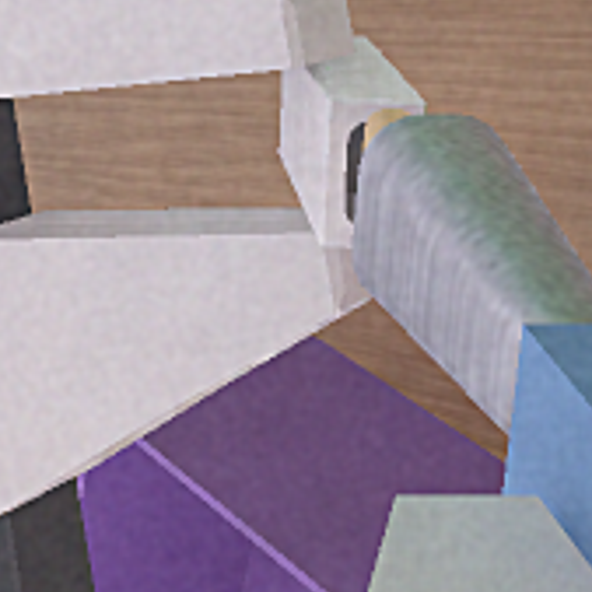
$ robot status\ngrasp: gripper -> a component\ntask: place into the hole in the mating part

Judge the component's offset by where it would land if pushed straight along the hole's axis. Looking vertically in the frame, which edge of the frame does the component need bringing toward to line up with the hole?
The bottom edge
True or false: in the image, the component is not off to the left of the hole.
True
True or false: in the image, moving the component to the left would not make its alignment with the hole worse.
True
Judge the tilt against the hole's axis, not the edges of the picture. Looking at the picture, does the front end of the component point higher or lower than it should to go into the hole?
higher
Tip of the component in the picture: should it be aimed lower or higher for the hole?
lower
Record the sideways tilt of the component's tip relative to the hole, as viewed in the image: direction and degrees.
Left, 8°
